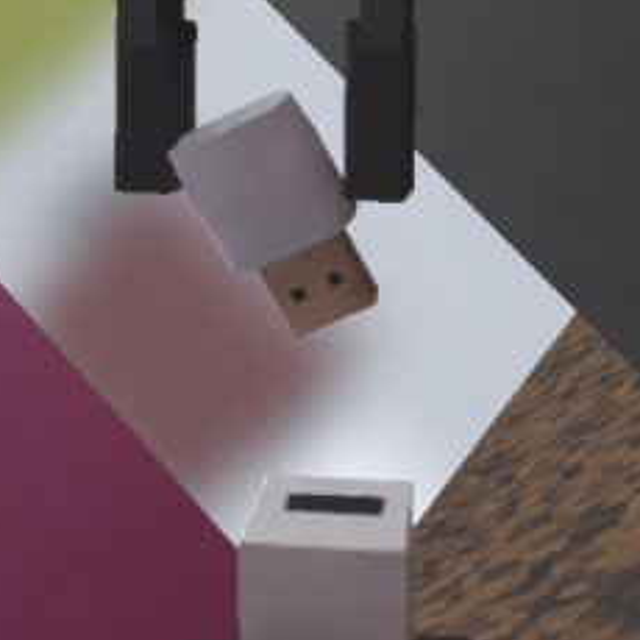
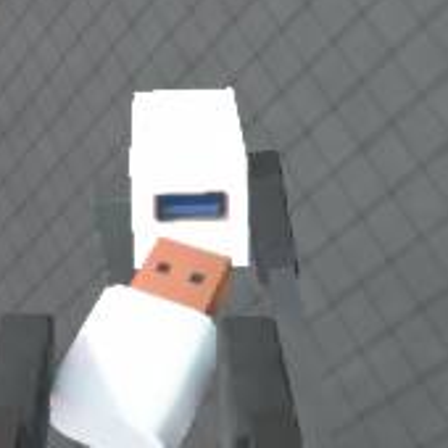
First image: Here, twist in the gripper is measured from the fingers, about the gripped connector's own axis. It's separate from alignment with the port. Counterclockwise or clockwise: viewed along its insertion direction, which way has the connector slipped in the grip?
It has slipped counterclockwise in the grip.
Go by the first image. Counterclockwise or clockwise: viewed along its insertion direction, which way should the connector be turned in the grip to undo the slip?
It should be turned clockwise in the grip.
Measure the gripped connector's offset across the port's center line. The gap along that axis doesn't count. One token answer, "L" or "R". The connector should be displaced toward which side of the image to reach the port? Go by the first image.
L
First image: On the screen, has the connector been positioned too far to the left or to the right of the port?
It has been positioned too far to the right.
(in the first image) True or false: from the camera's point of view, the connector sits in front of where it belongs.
False
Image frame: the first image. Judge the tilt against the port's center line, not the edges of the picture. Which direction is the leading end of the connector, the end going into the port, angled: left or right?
right
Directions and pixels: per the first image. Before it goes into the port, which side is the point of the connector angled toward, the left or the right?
It's angled toward the right.
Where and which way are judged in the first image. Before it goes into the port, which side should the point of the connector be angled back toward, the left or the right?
It should be angled back toward the left.
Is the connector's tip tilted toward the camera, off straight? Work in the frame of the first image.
No.
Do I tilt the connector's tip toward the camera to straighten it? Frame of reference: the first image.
Yes.
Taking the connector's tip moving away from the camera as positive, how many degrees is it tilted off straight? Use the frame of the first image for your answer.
14°
